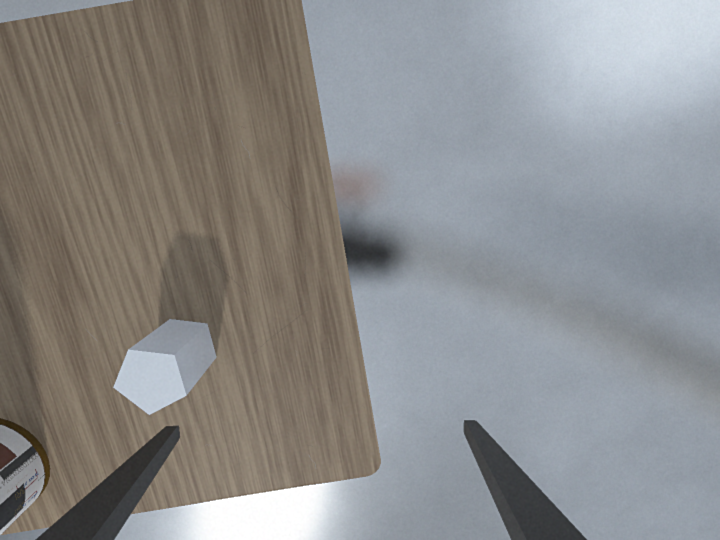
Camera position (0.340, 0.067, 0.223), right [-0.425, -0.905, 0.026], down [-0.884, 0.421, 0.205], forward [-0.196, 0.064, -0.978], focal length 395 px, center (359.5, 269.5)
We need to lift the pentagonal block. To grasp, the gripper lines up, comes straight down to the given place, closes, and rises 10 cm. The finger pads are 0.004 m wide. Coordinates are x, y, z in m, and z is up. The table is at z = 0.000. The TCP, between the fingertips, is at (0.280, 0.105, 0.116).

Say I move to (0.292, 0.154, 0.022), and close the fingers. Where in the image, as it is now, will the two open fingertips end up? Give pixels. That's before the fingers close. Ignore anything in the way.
(162, 342) and (322, 340)

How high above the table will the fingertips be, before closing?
0.022 m

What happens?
A finger hits the pentagonal block on the way in.
